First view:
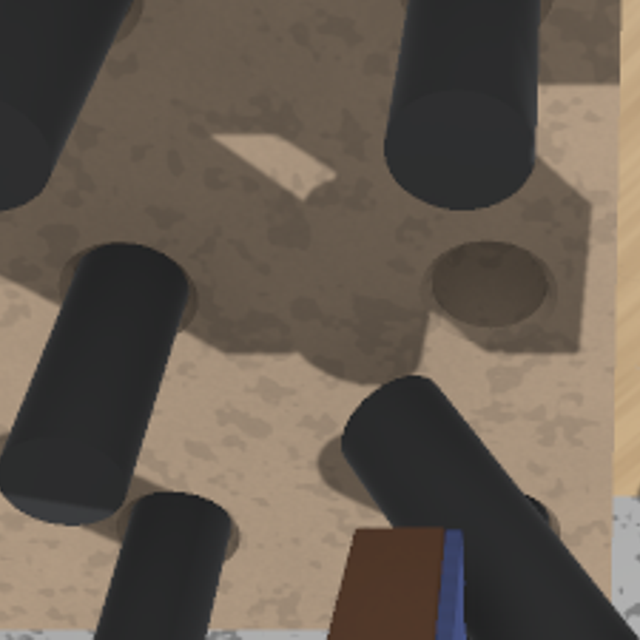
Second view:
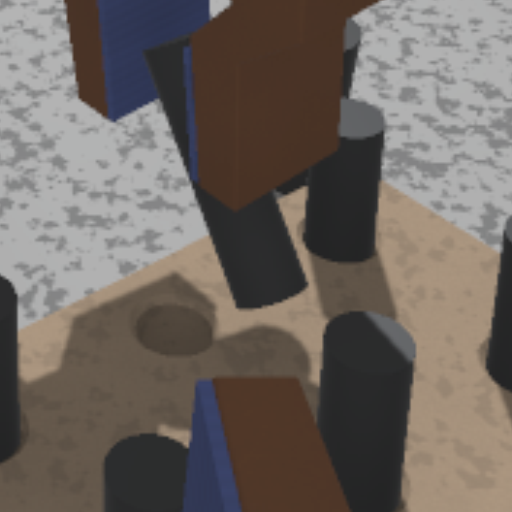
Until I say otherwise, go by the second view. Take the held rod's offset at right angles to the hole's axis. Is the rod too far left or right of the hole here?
right

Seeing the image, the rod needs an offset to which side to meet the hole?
The left

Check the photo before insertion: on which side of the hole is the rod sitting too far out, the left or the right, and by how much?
The right, 15.3 mm

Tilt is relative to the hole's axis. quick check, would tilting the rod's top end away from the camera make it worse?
yes

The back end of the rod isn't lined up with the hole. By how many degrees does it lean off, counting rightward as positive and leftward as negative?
-23°

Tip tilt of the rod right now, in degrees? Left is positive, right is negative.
-23°

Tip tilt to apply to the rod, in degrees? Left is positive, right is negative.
+23°
